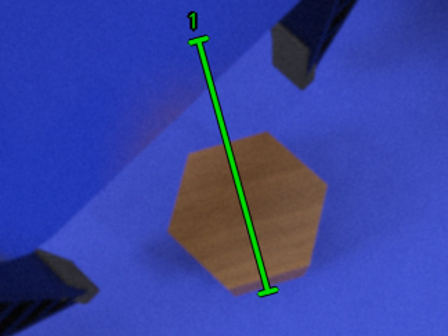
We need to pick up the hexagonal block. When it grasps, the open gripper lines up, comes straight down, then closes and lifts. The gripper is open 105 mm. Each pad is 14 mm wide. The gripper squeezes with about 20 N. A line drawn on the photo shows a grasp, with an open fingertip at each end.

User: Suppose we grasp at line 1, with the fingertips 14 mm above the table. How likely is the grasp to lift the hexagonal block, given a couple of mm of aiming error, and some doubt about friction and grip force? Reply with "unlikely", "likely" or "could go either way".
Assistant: likely
